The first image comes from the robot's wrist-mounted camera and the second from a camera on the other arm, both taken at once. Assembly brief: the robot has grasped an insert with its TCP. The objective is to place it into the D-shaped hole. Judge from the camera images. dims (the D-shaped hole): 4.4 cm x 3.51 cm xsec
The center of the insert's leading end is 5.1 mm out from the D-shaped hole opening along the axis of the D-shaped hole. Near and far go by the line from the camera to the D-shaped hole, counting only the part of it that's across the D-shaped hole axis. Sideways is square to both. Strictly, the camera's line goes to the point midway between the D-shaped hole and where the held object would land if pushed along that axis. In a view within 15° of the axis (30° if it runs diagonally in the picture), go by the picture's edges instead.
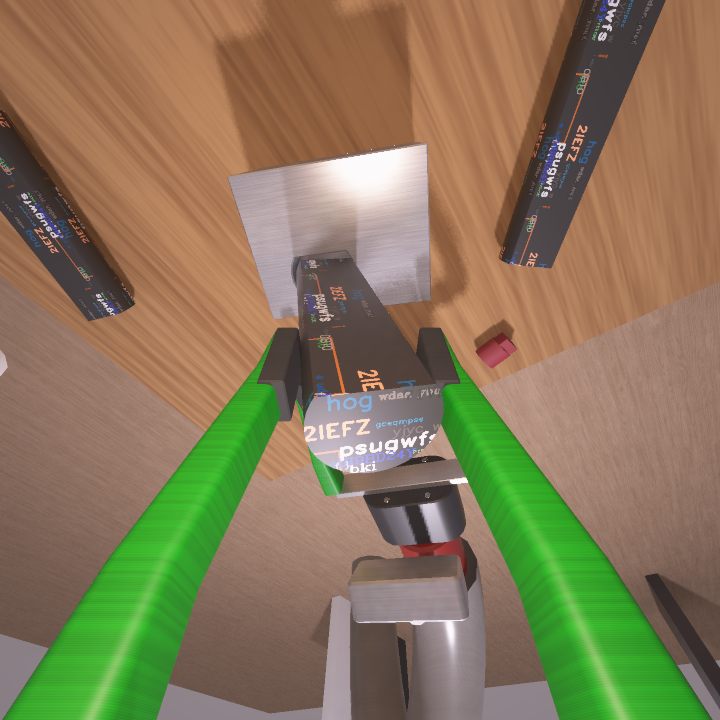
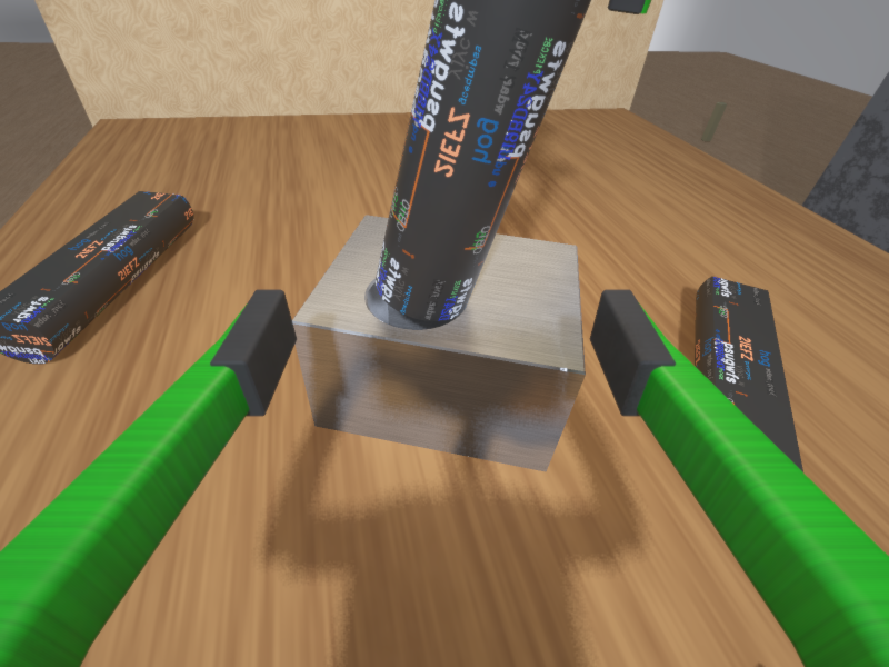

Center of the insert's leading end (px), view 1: (327, 276)
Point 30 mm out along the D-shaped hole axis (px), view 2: (417, 236)
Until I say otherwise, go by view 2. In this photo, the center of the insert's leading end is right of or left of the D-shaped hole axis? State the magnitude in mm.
2.7 mm right
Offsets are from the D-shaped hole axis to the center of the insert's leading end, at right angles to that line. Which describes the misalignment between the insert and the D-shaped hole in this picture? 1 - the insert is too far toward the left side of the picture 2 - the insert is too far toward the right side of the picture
2
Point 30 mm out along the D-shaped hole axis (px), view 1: (317, 290)
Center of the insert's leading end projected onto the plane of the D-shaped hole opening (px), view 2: (422, 297)
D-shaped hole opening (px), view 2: (416, 295)
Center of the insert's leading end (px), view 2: (422, 288)
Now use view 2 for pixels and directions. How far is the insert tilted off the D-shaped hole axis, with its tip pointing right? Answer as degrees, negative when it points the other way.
-12
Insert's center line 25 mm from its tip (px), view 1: (330, 288)
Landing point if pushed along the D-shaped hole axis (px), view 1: (327, 274)
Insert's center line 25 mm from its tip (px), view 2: (437, 240)
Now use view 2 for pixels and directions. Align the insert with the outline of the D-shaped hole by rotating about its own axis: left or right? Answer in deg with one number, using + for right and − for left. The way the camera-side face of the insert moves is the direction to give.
8
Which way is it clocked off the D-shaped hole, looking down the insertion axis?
Clockwise
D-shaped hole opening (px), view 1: (323, 273)
